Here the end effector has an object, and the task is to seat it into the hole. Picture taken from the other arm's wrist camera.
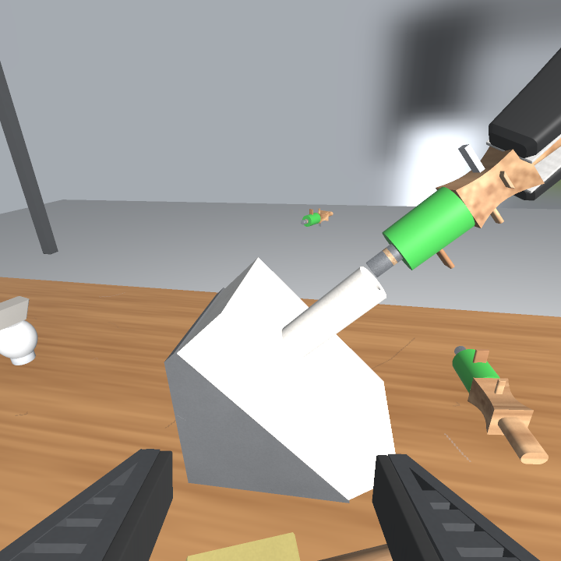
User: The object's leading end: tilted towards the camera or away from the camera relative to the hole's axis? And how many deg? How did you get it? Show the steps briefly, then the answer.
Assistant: If it were straight, the object would be seen about 80° from end-on
It's seen about 89° from end-on
Its tail end leans 89 - 80 = 9° away from the camera, so its leading end points towards the camera
Answer: 9° towards

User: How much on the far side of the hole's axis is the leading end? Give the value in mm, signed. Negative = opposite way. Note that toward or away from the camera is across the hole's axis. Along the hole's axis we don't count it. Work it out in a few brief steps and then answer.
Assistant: Leading end at [371, 270], hole at [374, 281]
Gap along the axis ≈ 1.1 mm
Pushed straight in, it lands at [368, 272]
Its miss has a component of 1.9 px away from the camera
Scale that way ≈ 0.56 px/mm
Offset = 1.9 / 0.56 = 3.4 mm
Answer: +3.4

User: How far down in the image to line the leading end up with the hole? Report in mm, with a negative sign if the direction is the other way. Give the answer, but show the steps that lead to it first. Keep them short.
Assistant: Leading end at [371, 270], hole at [374, 281]
Gap along the axis ≈ 1.1 mm
Pushed straight in, it lands at [368, 272]
Its miss has a component of 10.6 px up in the image
Scale that way ≈ 2.92 px/mm
Offset = 10.6 / 2.92 = 3.6 mm
Answer: +3.6
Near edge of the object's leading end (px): [371, 270]
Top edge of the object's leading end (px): [365, 262]
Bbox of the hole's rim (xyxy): [367, 273, 380, 289]
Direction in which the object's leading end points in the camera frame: [-0.77, 0.60, 0.22]
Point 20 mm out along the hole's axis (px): [424, 243]
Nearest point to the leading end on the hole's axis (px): [376, 279]
